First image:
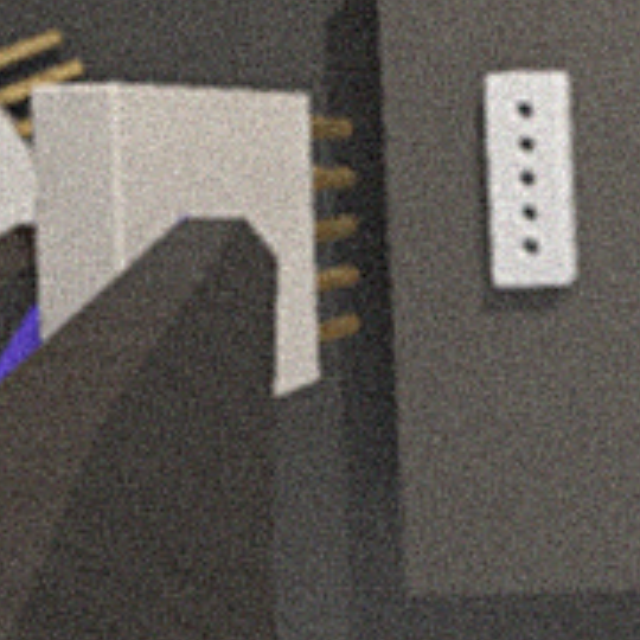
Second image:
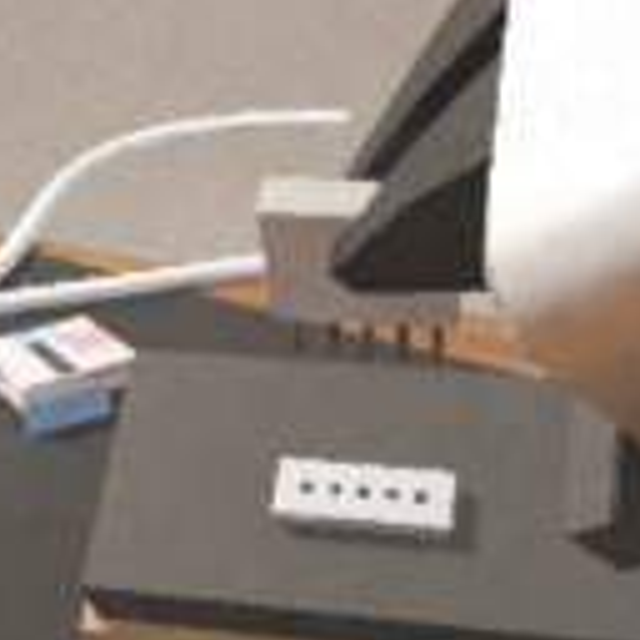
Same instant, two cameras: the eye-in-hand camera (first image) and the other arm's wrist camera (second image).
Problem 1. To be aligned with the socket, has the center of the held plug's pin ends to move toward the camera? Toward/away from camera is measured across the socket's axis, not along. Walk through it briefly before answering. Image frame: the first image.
The first image: tip at [346, 226], socket at [526, 179]
The second image: tip at [368, 351], socket at [363, 492]
Let g be the gap along the axis, d the offset away from the first image's camera, and s the offset downward in the first image
s ≈ 1.8 mm
In the first image it looks 17.9 mm out along the axis: 0.36 g + 0.93 d - 0.01 s = 17.9
In the second image it looks 21.0 mm out along the axis: 0.48 g - 0.88 d - 0.02 s = 21.0
Solving: g = 46.3 mm, d = 1.3 mm
Answer: yes
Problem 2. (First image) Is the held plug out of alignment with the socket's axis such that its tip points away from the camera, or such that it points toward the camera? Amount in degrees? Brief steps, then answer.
Tip at [346, 226]
30 mm back along its center line: [129, 263]
If it were straight, that would be at [127, 268]
The difference has a component of 2.7 px toward the camera
At about 13.3 px/mm, that's 2.7 / 13.3 = 0.2 mm
Its tail end leans asin(0.2 / 30) = 0° that way
Answer: 0°
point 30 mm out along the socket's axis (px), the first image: [431, 194]
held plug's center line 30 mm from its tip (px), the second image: [361, 222]
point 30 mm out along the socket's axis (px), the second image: [359, 403]
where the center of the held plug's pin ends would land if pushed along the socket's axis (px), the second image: [374, 498]
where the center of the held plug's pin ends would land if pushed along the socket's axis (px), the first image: [519, 193]
